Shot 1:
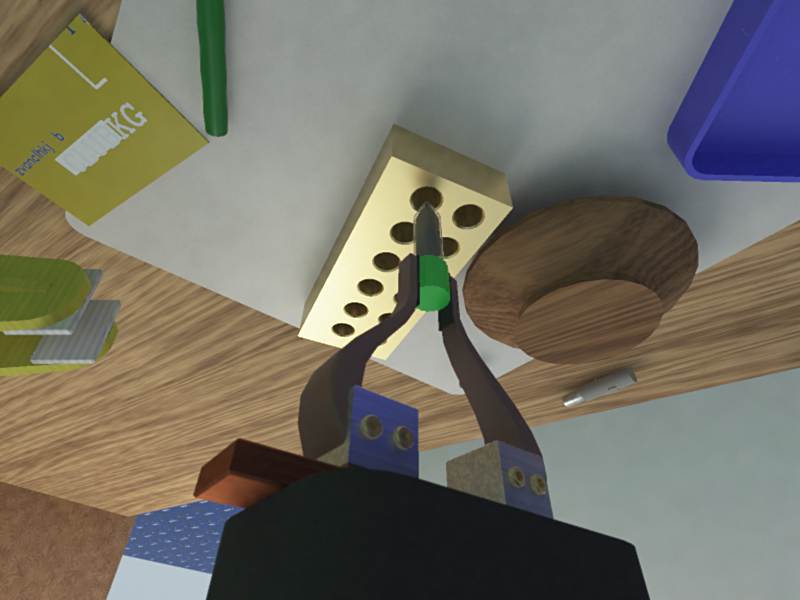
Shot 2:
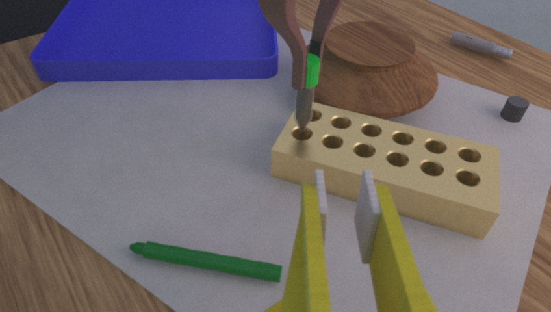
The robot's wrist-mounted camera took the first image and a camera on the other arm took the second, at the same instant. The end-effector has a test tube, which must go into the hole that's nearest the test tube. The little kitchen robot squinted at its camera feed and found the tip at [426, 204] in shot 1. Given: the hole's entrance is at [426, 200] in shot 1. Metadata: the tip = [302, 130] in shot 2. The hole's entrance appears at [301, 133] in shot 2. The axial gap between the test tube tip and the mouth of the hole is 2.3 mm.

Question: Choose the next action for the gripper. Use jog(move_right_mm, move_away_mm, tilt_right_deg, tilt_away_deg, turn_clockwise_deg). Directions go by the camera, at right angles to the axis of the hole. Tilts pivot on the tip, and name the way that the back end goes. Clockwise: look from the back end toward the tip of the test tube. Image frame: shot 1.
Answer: jog(0.0, 0.0, 0, 0, 0)
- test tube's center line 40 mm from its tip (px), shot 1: [429, 281]
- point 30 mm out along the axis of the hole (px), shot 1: [428, 254]
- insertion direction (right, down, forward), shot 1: [0.03, -0.76, 0.65]
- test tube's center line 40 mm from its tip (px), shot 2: [306, 72]
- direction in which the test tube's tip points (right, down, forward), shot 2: [-0.01, 0.71, 0.70]
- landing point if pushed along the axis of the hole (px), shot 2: [301, 133]
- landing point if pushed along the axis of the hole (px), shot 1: [426, 200]

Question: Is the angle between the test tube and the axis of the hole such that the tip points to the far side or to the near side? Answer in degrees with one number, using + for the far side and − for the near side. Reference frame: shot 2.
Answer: 0
